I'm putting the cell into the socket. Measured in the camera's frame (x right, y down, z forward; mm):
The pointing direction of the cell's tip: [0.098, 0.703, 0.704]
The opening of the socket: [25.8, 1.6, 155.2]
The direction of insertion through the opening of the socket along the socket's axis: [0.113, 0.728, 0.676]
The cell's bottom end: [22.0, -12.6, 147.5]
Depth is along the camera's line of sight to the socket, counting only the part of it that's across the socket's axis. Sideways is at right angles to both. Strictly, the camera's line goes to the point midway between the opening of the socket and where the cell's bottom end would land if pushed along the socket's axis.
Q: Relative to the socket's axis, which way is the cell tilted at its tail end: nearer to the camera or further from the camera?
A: nearer

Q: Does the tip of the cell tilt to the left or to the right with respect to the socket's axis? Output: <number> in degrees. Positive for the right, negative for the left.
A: -1

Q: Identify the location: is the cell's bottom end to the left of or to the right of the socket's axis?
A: left

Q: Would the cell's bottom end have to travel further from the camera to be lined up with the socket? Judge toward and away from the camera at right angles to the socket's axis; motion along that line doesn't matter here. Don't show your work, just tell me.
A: no
